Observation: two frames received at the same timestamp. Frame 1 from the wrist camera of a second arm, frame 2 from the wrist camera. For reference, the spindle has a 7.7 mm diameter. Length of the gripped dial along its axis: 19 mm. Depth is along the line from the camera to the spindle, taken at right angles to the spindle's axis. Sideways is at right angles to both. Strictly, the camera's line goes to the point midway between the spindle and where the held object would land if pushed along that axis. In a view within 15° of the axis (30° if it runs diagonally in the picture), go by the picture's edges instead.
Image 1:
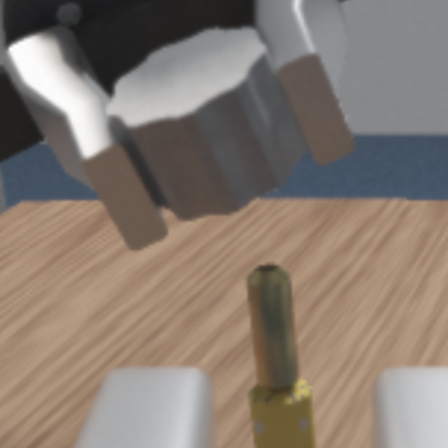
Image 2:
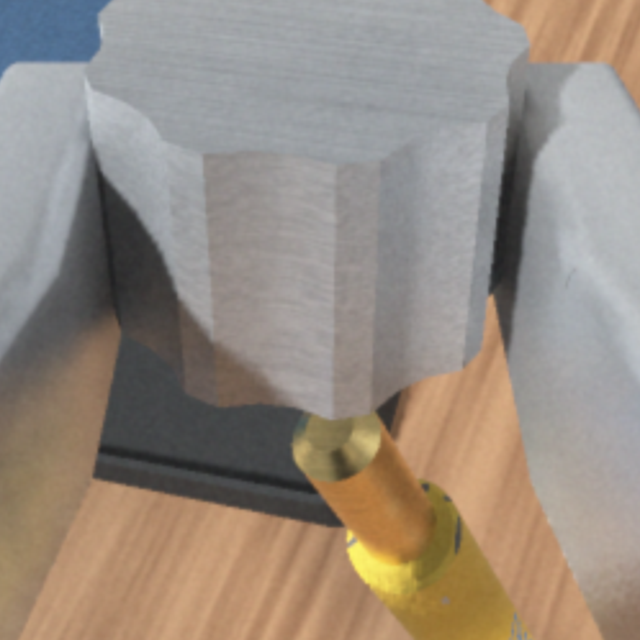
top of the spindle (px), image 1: (267, 267)
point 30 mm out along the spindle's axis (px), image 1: (249, 95)
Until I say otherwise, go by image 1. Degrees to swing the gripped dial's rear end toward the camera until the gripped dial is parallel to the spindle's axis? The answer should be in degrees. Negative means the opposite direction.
-17
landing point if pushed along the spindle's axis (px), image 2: (379, 396)
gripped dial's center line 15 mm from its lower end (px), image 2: (306, 96)
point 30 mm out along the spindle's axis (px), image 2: (183, 219)
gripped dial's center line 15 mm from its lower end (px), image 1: (195, 95)
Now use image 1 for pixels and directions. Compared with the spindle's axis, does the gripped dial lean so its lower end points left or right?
right
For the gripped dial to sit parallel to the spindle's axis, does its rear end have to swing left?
no
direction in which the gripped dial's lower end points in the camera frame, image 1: [0.35, 0.66, 0.67]
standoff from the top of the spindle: 18.4 mm
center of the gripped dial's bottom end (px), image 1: (231, 169)
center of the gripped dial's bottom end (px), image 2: (307, 277)
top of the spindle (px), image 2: (329, 428)
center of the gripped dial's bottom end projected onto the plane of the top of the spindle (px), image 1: (243, 274)
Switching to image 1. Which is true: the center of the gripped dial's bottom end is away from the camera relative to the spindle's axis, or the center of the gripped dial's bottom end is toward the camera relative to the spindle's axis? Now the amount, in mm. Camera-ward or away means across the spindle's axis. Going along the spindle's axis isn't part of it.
toward, 2.3 mm
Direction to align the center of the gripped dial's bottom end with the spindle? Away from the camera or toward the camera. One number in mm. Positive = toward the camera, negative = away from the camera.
-2.3
